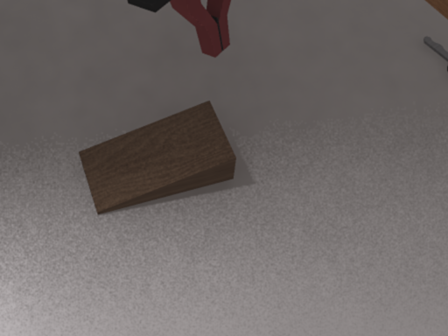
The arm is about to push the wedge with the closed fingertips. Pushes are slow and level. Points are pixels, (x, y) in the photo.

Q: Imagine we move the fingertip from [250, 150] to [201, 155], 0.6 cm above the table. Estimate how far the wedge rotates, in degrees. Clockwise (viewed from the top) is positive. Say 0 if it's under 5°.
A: 0
